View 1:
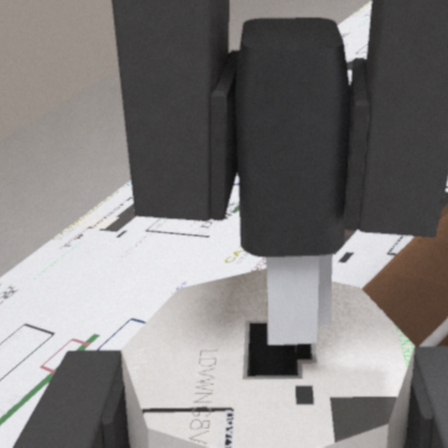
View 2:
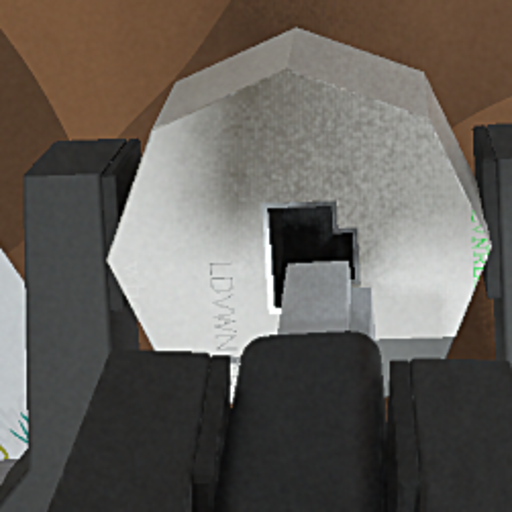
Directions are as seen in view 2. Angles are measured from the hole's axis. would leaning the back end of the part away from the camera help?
no
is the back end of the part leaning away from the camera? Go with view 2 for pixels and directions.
yes
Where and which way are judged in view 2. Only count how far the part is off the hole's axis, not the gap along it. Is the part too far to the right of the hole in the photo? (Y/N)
Y
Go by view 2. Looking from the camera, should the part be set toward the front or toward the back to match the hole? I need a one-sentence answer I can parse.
It should be set toward the front.
